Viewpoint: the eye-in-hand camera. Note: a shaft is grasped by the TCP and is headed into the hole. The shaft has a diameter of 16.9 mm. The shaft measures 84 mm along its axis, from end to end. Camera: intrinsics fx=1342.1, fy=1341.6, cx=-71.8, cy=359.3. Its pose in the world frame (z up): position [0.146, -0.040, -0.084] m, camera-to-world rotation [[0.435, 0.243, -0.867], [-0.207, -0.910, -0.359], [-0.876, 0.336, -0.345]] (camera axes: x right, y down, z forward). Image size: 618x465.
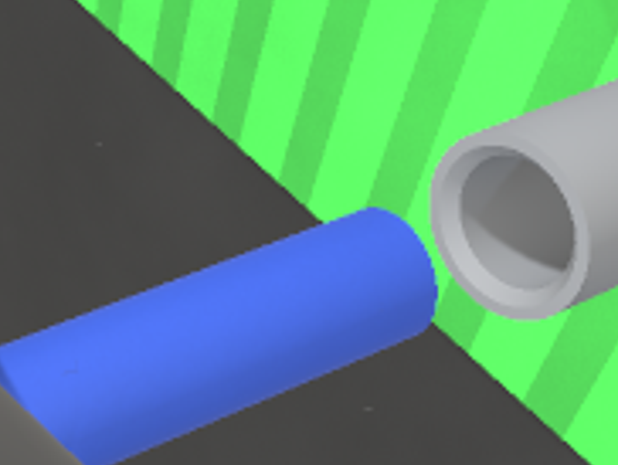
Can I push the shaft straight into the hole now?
Yes. It's lined up and straight, so guide it straight in.
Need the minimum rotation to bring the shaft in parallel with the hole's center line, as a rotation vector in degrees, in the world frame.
[0, 1, 0]
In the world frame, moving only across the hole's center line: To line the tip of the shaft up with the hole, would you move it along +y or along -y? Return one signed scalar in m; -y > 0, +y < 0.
0.000
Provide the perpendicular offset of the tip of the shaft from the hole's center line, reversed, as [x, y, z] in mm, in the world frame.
[0.0, -0.4, 0.0]
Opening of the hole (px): (504, 227)
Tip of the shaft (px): (386, 273)
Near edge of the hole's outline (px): (555, 206)
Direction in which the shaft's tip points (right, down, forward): [0.89, -0.33, 0.32]
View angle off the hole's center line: 46 deg
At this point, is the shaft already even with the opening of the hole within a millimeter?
No
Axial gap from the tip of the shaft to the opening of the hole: 0.020 m
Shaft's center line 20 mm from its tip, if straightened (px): (258, 326)
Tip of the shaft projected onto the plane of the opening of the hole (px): (503, 224)
